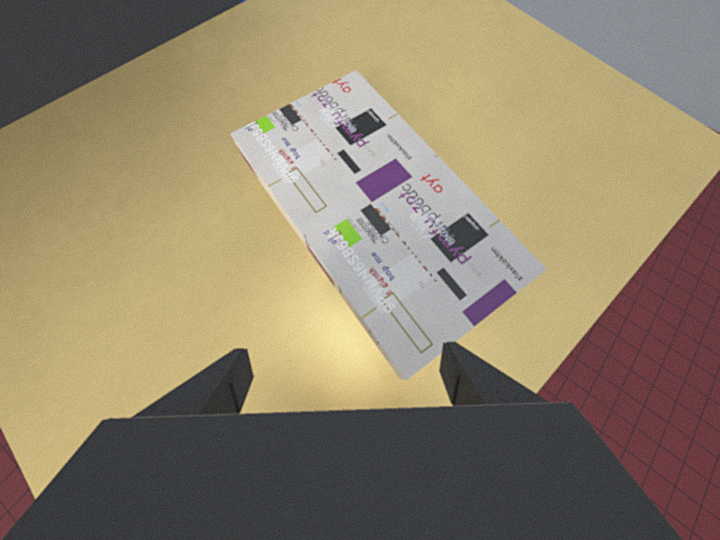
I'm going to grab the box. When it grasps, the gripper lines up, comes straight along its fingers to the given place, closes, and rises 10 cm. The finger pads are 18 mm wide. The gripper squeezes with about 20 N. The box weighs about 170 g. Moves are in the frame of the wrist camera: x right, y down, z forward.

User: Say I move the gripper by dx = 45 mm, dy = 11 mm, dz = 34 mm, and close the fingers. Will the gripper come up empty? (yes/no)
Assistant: yes

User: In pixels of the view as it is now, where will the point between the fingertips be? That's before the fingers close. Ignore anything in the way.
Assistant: (424, 361)

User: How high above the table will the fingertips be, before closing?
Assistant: 21 mm

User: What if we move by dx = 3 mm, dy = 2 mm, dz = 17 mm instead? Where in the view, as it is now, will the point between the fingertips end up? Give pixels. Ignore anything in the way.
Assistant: (353, 354)

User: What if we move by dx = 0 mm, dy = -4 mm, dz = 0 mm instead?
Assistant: (346, 352)

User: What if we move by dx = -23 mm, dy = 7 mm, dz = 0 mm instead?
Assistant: (298, 375)

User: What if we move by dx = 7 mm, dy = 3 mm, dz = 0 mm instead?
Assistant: (361, 366)
